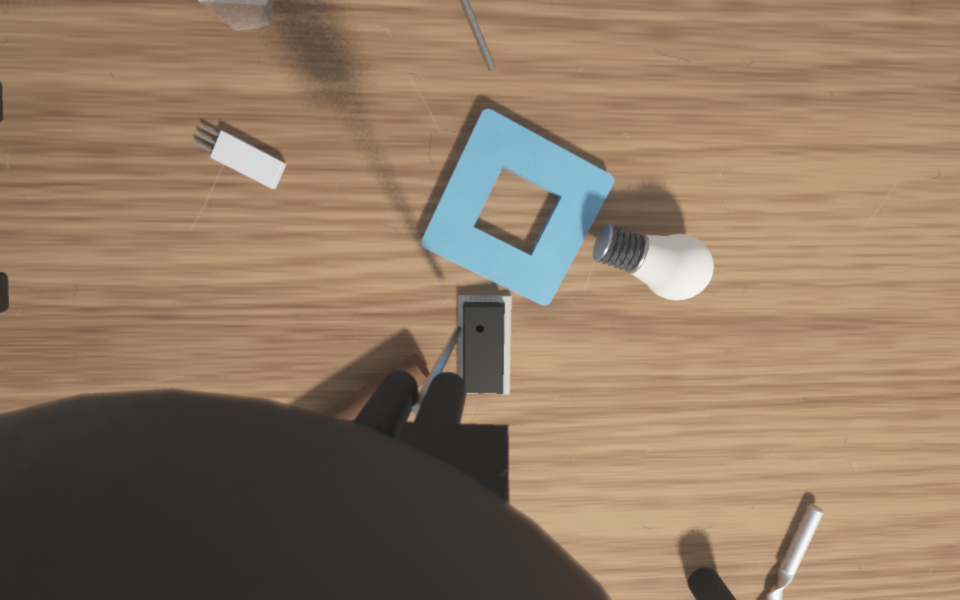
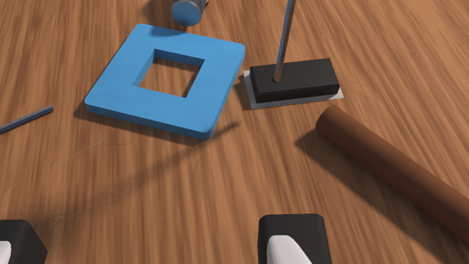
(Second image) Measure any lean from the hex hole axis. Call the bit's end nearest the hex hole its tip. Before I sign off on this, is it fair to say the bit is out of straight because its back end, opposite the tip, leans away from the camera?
No
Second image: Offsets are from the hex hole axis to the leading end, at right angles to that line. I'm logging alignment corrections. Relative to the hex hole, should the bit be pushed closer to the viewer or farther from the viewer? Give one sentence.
It should be pushed farther from the viewer.
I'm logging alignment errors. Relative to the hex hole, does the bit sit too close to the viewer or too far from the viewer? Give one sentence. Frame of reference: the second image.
It sits too close to the viewer.
